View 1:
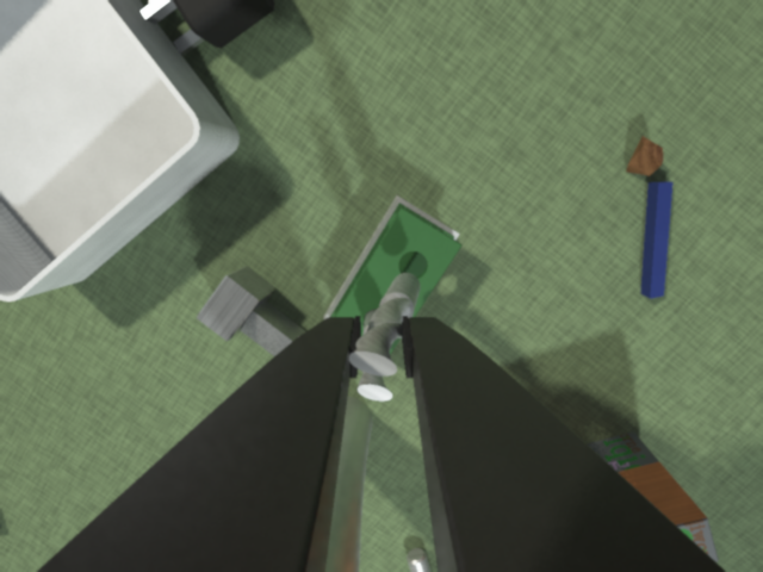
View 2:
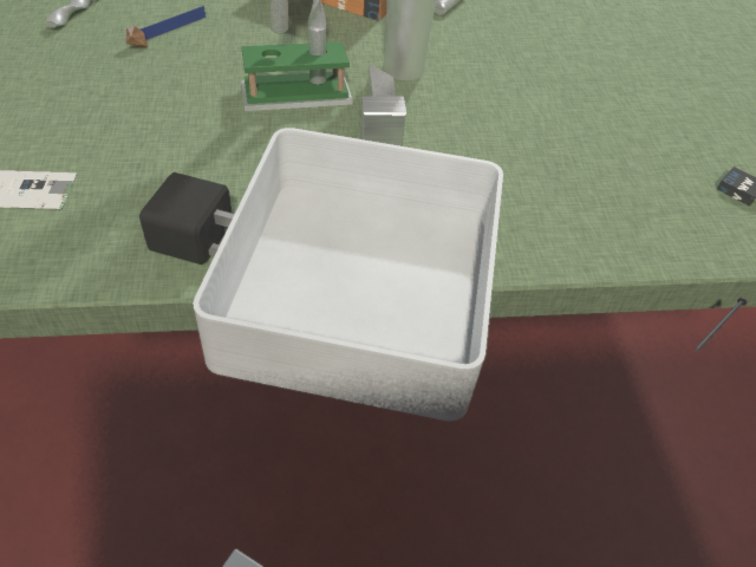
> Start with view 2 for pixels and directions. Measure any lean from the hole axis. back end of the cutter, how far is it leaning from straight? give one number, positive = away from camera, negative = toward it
-9°
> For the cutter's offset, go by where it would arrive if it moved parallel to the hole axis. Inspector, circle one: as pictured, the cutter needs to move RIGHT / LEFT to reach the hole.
Left
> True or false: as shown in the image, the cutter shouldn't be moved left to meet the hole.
False
